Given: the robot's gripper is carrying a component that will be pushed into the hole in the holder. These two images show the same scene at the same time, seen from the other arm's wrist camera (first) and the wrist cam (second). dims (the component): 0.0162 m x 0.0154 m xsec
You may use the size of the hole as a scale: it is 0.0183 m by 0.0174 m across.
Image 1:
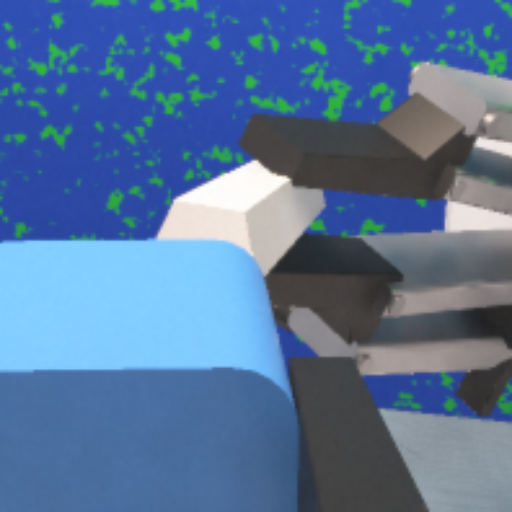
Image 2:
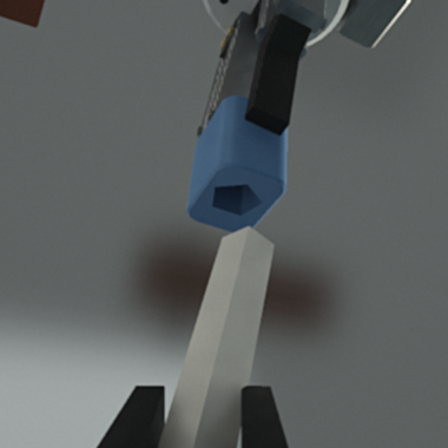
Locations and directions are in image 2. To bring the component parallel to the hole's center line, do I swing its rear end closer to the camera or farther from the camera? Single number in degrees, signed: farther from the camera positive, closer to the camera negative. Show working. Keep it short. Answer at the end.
If it were straight, the component would be seen about 57° from end-on
It's seen about 39° from end-on
Its rear end leans 57 - 39 = 18° closer to the camera, so its tip points farther from the camera
Answer: +18
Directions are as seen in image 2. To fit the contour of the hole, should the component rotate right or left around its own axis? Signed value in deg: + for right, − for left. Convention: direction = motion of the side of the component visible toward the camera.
+25
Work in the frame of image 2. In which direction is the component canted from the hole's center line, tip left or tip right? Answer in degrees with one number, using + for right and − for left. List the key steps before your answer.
Tip at x=247, y=247
50 mm back along its center line: x=216, y=376
If it were straight, that would be at x=239, y=411
The difference has a component of 24.5 px left
At about 4.02 px/mm, that's 24.5 / 4.02 = 6.1 mm
Its rear end leans asin(6.1 / 50) = 7° that way, so its tip points right
Answer: +7
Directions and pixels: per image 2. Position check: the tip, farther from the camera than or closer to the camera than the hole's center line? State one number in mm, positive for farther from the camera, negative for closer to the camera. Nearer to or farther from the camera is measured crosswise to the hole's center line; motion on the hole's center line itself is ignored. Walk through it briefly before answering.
Image 2: tip at x=247, y=247, hole at x=235, y=199
Image 1: tip at x=202, y=255, hole at x=124, y=347
Let g be the gap along the axis, d the offset away from image 2's camera, and s the offset to the right in image 2
s ≈ 5.1 mm
In image 2 it looks 14.6 mm out along the axis: 0.79 g + 0.61 d - 0.01 s = 14.6
In image 1 it looks 10.7 mm across the axis (right is positive): -0.93 d + 0.37 s = 10.7
Solving: g = 25.9 mm, d = -9.5 mm
Answer: -9.5
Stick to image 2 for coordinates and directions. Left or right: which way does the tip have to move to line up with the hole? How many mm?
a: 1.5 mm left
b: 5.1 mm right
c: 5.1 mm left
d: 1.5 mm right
c
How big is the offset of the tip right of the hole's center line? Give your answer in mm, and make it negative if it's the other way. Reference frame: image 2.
+5.1
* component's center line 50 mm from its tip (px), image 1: x=254, y=214
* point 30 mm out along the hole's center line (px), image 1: x=126, y=251
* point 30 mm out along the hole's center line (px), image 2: x=230, y=274
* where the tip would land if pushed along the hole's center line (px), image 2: x=251, y=183
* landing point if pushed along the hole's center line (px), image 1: x=213, y=338
